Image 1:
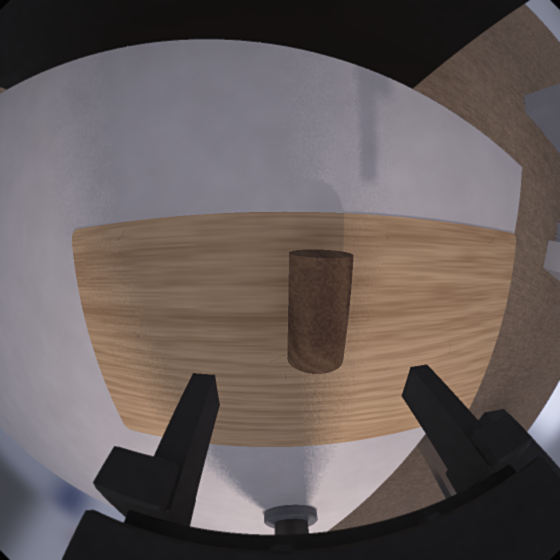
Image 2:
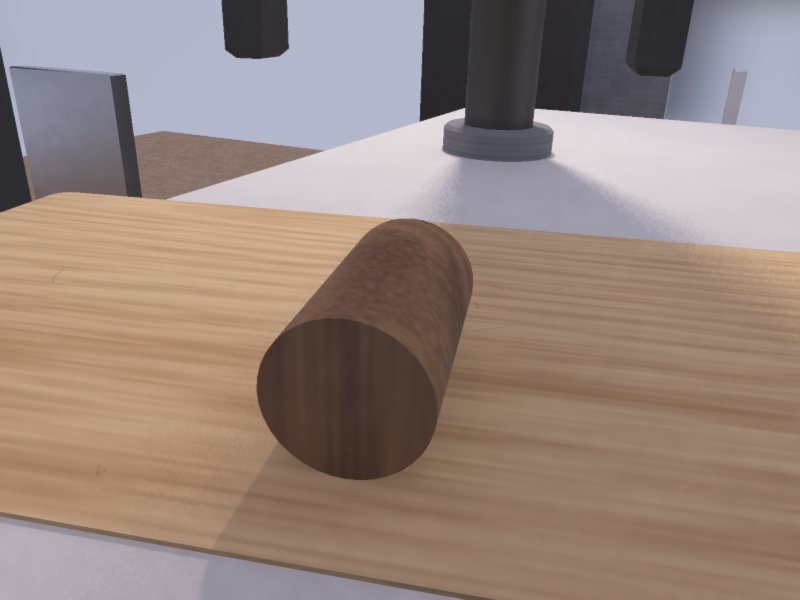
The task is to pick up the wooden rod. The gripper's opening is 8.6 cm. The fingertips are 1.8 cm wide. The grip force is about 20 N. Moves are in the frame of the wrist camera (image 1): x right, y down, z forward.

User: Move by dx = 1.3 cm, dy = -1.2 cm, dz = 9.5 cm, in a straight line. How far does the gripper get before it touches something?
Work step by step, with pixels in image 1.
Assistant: Path of the gripper's tip: (317, 388) to (316, 323)
Height above the table: 8.8 cm to -0.7 cm
After 9.1 cm, a finger hits the table at (377, 316).
Answer: About 9.1 cm
